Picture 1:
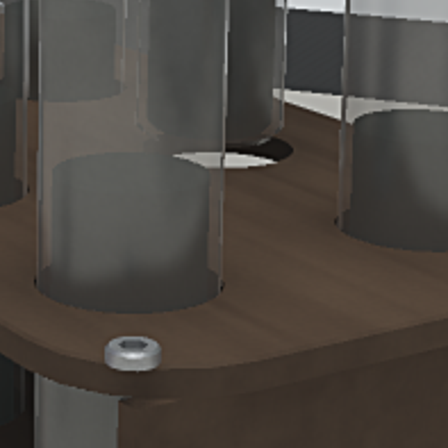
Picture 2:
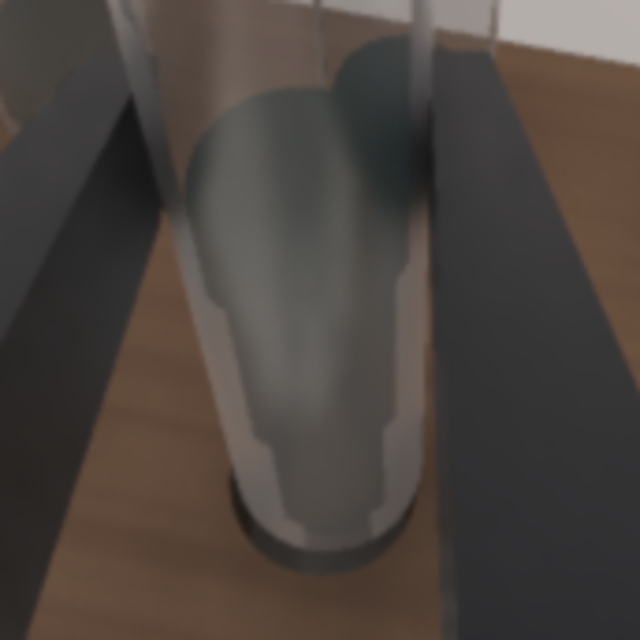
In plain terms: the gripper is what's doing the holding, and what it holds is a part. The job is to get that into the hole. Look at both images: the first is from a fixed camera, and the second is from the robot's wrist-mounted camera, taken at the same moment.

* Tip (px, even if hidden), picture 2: [329, 459]
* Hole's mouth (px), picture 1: [217, 147]
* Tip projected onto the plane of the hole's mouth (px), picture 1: [208, 148]
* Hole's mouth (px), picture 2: [324, 478]
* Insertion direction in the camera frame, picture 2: [-0.02, 0.56, 0.83]
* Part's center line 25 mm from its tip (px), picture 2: [319, 375]
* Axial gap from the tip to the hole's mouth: 3 mm
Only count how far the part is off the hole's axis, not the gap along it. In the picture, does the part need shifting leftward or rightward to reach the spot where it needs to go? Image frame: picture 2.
It needs shifting leftward.
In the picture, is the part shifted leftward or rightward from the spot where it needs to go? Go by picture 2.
It's shifted rightward.
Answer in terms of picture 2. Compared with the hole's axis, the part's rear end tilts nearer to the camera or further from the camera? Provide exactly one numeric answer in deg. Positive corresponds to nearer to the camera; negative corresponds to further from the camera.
-1
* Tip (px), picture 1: [208, 130]
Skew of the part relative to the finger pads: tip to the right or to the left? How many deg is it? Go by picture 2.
0°
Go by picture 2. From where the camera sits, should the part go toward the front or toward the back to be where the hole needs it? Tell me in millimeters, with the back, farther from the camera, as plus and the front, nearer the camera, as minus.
-1 mm
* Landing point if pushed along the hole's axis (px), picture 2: [329, 466]
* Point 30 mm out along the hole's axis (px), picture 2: [316, 382]
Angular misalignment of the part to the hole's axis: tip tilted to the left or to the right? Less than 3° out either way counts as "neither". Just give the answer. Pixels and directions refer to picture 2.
neither
